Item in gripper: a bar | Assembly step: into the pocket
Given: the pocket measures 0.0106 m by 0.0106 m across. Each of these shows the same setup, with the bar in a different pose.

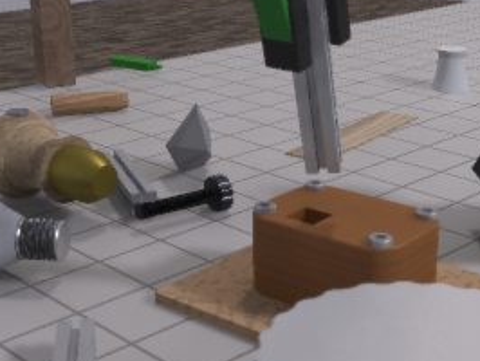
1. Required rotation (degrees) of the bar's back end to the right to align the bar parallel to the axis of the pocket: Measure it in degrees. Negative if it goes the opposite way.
7.1
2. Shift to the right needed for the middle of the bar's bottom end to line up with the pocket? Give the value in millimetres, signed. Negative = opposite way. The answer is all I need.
-4

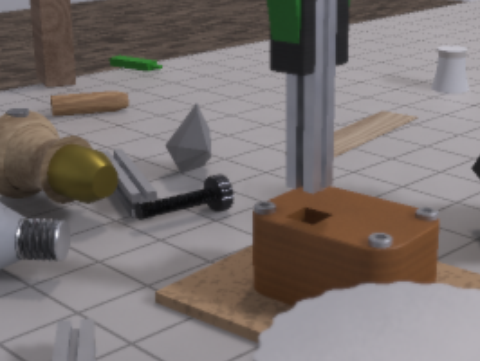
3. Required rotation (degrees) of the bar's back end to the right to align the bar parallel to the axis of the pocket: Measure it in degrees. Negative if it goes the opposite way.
0.0
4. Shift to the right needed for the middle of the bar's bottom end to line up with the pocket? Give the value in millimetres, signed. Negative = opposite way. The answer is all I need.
0

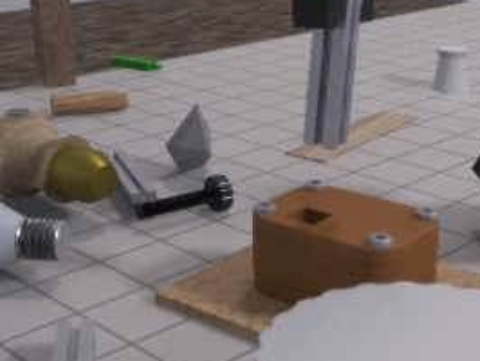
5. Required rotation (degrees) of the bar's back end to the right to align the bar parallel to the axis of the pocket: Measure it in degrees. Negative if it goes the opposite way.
-4.3
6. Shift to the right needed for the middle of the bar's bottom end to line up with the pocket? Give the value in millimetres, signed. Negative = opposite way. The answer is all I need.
-4

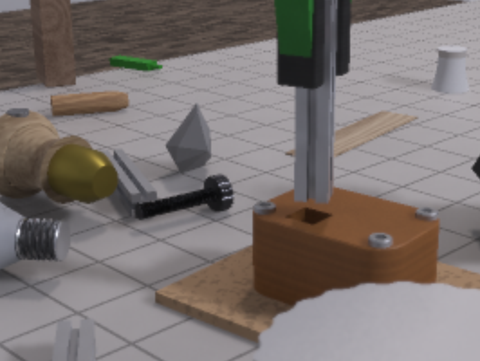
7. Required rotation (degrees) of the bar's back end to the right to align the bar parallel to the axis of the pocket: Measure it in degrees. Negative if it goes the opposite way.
0.0
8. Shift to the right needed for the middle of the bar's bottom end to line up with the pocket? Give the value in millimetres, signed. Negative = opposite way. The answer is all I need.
-1

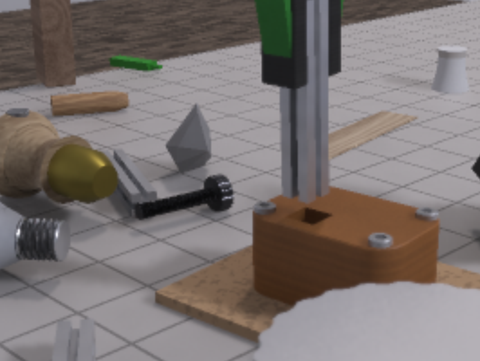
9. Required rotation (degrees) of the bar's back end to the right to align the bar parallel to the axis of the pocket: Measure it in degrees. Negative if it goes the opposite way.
1.4
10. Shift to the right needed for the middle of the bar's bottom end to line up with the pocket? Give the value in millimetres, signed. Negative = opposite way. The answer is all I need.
1

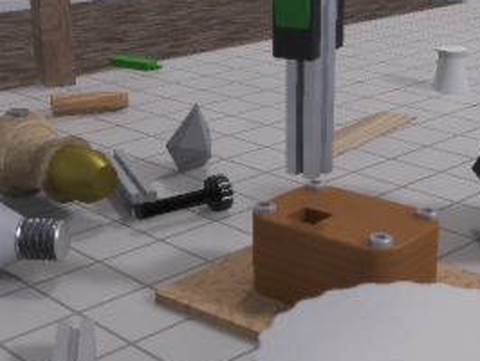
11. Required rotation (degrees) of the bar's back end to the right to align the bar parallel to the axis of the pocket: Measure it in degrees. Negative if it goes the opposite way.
-0.1
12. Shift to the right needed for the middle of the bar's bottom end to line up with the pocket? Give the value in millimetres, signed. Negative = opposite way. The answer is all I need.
0

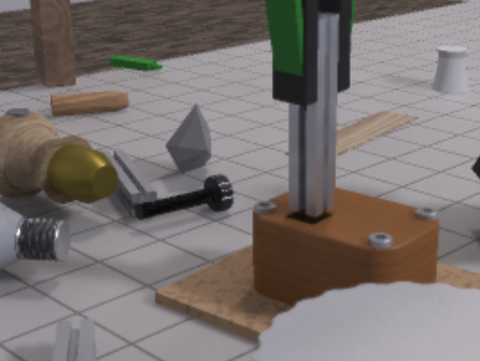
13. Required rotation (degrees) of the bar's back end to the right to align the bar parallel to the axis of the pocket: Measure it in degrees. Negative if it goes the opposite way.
0.1
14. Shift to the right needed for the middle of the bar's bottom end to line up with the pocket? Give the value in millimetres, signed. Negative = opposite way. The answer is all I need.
-1
